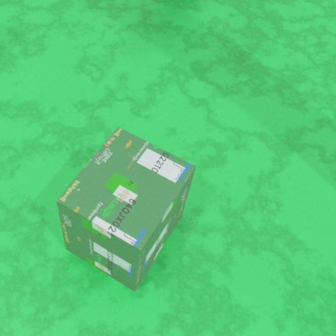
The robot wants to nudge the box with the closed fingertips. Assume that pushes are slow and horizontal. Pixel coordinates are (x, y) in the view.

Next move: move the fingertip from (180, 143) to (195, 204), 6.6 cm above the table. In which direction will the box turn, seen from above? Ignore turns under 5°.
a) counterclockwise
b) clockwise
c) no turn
b
